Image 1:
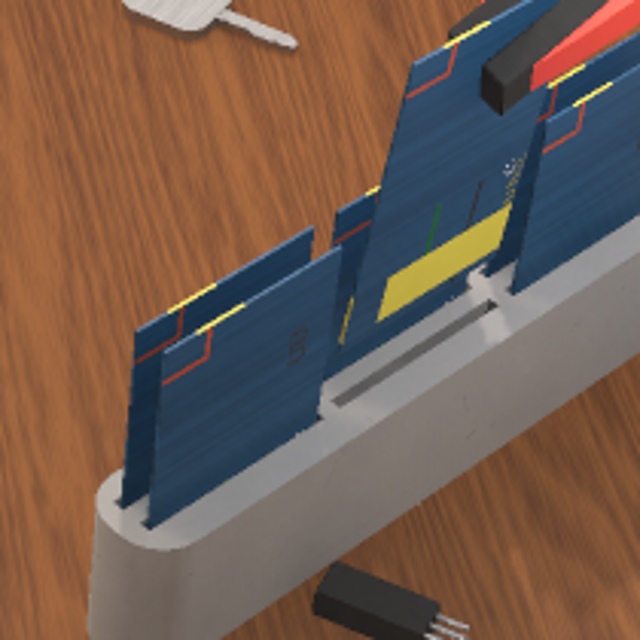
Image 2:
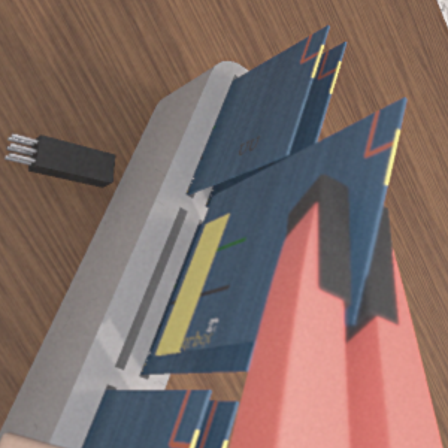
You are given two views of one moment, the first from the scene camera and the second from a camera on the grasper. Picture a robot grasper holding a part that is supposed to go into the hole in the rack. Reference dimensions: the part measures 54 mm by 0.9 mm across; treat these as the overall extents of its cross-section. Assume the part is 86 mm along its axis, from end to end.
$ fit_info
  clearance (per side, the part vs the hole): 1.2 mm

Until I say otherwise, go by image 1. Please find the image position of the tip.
[417, 303]
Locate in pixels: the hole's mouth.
[416, 352]
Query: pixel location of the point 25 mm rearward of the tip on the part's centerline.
[439, 225]
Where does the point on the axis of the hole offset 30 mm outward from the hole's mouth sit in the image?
[433, 255]
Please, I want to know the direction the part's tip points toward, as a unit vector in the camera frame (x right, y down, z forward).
[-0.15, 0.63, 0.77]
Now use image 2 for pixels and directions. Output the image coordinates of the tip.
[184, 270]
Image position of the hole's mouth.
[154, 283]
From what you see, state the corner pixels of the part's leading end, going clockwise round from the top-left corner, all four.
[211, 199], [213, 201], [155, 351], [152, 350]
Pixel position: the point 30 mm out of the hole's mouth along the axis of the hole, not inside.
[206, 271]
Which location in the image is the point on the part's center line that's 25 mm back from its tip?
[227, 255]
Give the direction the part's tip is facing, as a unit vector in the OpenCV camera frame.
[-0.65, 0.23, 0.72]
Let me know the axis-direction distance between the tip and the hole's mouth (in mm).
16 mm
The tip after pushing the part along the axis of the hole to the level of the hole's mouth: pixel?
[157, 277]
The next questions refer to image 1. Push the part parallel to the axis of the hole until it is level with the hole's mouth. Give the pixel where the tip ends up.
[408, 355]
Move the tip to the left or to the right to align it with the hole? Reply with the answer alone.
Right
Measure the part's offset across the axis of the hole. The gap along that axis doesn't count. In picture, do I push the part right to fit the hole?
Yes
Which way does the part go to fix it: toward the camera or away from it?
Away from the camera, 2 mm.
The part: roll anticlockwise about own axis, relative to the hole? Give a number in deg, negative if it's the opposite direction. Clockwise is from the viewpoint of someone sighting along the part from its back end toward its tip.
0
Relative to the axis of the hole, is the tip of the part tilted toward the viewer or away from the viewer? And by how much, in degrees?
Away, 3°
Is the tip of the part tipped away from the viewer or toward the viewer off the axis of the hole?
Away
